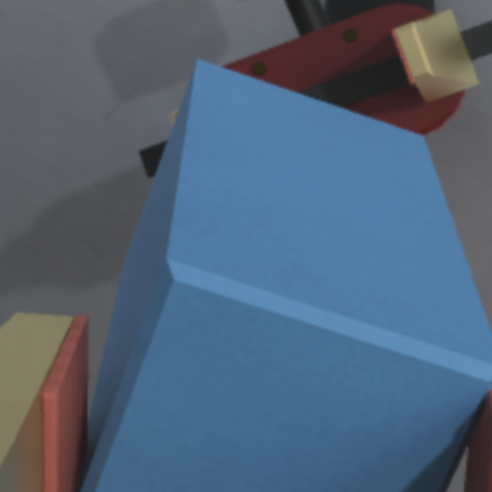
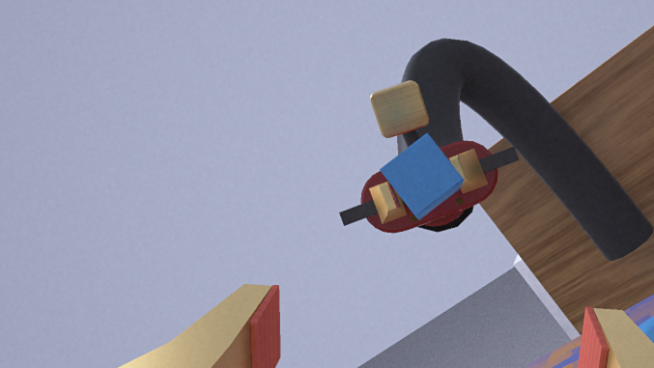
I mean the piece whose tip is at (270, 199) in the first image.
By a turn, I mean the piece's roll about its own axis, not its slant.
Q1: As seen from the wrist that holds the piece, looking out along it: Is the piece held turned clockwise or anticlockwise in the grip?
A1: Clockwise

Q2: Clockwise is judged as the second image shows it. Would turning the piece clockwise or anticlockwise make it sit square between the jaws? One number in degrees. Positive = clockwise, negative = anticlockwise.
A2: 17

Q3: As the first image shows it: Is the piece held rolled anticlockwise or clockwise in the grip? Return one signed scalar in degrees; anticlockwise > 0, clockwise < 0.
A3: -17

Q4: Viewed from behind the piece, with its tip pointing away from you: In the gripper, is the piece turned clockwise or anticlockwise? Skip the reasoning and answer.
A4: Clockwise

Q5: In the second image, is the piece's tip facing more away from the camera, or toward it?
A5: Toward
